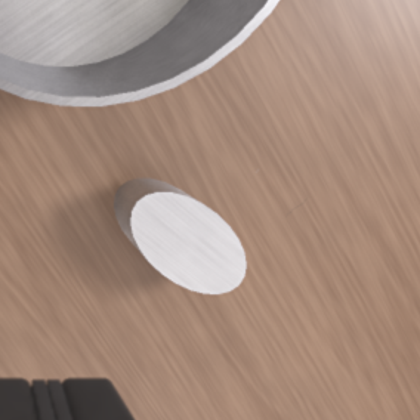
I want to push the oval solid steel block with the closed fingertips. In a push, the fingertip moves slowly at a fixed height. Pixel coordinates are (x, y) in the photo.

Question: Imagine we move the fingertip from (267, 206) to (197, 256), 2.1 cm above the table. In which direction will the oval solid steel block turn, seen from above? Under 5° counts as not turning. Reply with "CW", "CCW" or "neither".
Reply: CW
